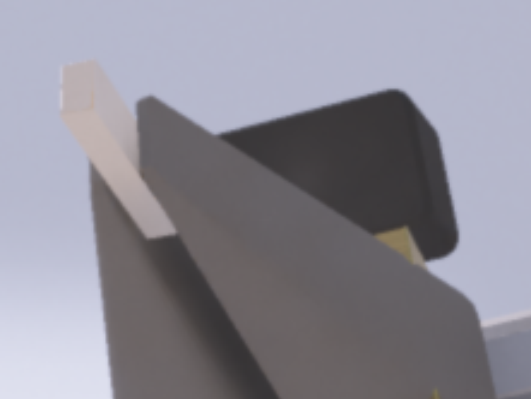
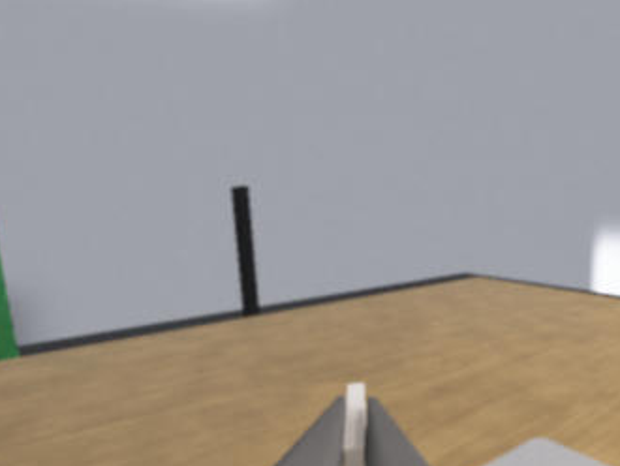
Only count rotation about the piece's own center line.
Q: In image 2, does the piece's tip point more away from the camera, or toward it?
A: away
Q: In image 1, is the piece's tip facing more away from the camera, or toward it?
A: toward
